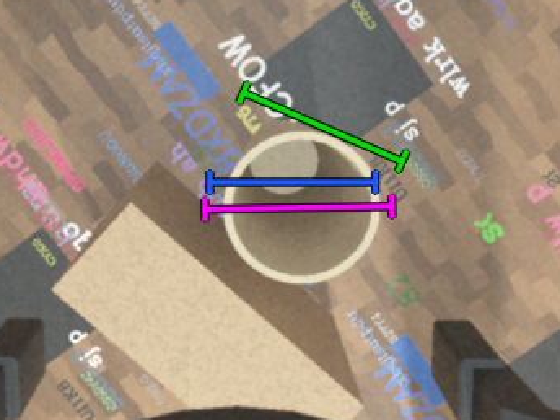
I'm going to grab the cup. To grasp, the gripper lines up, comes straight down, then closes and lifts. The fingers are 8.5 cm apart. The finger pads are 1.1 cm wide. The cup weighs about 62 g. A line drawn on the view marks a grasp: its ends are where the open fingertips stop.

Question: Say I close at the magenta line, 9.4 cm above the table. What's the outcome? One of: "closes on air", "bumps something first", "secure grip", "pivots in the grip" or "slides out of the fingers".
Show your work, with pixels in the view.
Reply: Open fingertips: [205, 209] and [391, 206]
Way in: clear.
The fingers overlap it by 0.7 cm from their tips.
Width at the pads: 6.9 cm
Once gripped, the pads press on it head-on.
Weight: about 62 g
Center of mass: [290, 179], 0.3 cm horizontally from the middle of where it's gripped
The pads can hold that.
Answer: secure grip
